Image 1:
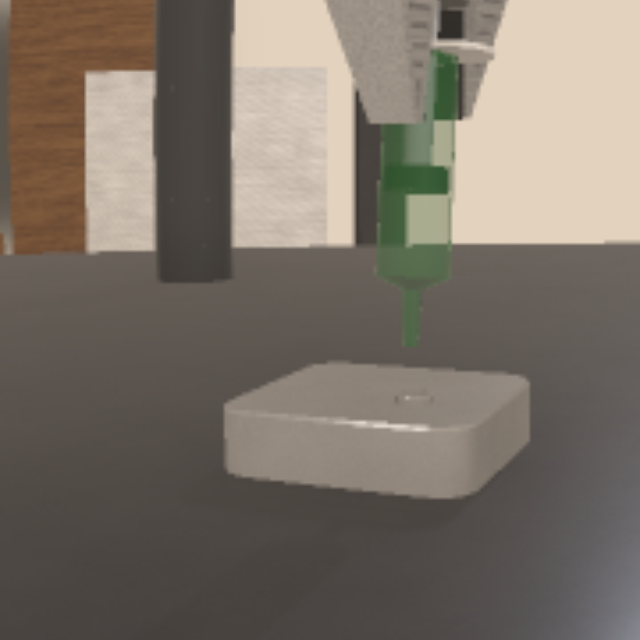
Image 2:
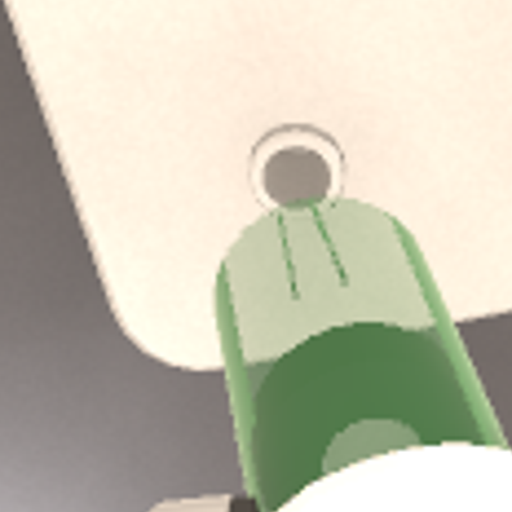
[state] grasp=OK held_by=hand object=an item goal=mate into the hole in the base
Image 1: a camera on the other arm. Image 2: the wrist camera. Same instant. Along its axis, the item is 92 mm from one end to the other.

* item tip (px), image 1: (410, 345)
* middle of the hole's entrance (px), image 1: (414, 393)
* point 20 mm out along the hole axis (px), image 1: (413, 316)
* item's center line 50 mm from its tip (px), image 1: (417, 151)
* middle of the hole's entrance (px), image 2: (296, 177)
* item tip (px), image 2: (298, 218)
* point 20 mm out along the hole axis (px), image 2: (292, 268)
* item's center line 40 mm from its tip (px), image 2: (362, 425)
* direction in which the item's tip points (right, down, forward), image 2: [-0.19, -0.48, 0.86]
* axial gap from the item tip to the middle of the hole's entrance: 12.2 mm
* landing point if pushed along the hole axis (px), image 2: (301, 165)
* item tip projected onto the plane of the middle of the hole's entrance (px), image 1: (410, 392)
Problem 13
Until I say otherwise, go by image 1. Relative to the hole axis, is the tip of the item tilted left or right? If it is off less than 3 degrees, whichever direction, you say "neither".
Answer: neither
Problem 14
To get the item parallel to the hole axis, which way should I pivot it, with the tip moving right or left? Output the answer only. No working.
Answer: right
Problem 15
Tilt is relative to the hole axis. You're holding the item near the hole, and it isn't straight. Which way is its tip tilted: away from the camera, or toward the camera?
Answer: toward
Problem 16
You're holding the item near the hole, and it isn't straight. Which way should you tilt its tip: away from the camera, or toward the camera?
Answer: away
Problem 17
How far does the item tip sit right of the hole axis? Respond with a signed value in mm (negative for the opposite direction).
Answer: -0.8
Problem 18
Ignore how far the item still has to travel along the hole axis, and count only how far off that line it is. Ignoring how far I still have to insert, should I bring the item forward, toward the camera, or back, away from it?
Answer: I should bring it forward.
